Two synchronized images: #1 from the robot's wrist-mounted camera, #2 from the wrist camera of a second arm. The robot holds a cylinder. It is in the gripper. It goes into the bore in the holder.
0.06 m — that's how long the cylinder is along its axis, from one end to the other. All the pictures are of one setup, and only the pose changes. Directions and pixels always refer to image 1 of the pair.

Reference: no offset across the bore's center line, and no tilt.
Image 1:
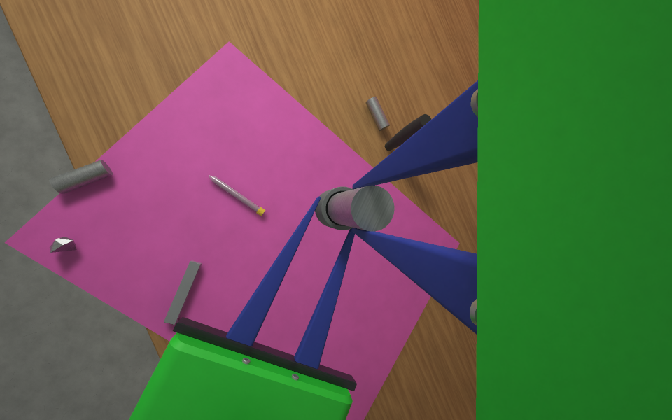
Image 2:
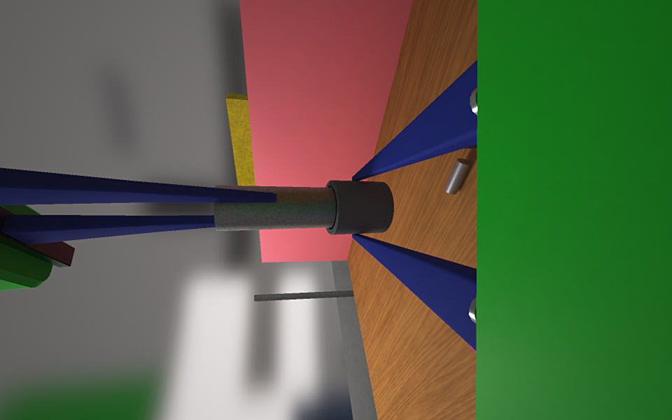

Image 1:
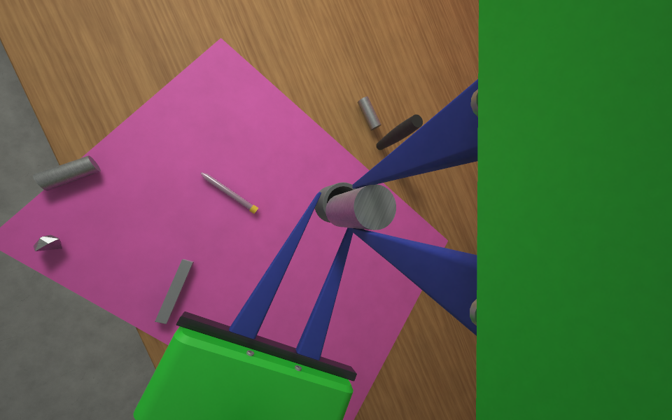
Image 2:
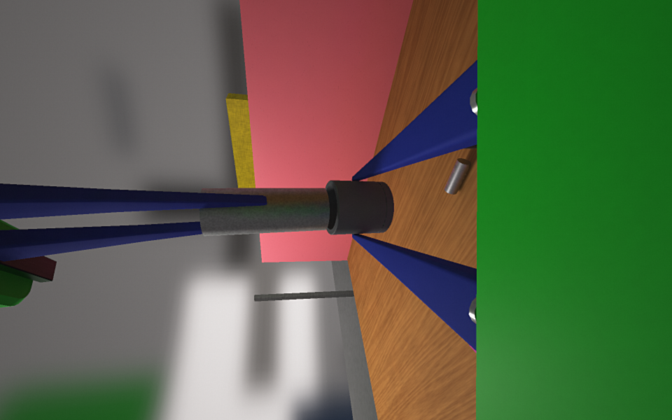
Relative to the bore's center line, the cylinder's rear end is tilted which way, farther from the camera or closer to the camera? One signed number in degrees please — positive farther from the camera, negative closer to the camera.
0
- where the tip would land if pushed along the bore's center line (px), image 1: [339, 210]

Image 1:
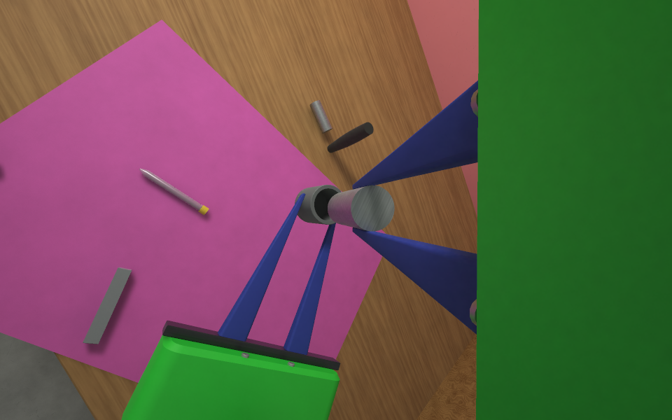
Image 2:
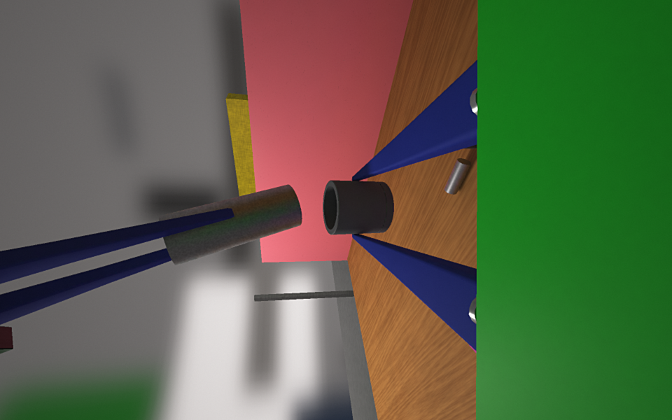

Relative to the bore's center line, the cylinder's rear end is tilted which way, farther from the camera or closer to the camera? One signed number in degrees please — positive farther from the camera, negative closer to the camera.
-17
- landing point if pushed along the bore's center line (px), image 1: [328, 208]

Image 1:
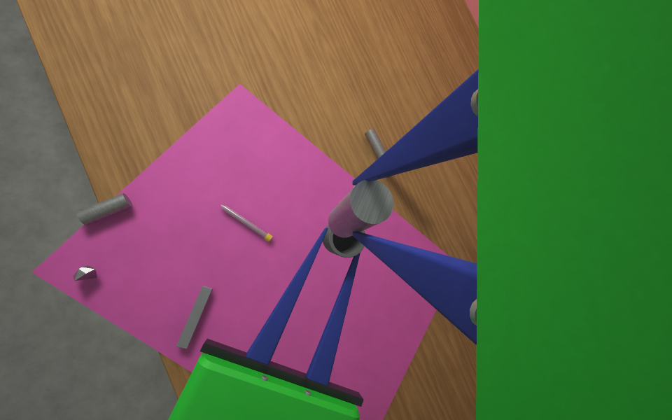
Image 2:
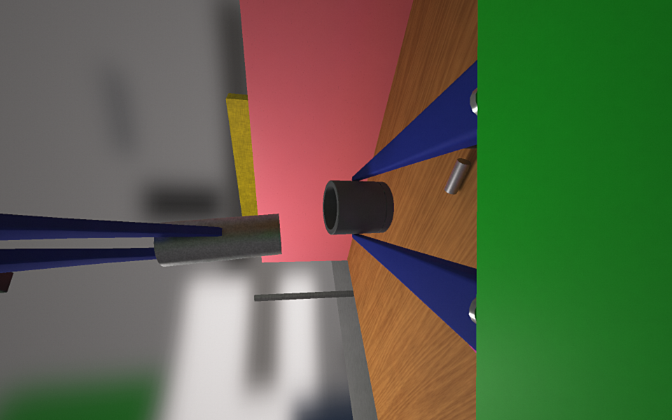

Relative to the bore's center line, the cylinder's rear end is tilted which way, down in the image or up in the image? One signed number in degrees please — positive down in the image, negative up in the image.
-8
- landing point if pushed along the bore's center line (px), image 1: [335, 222]
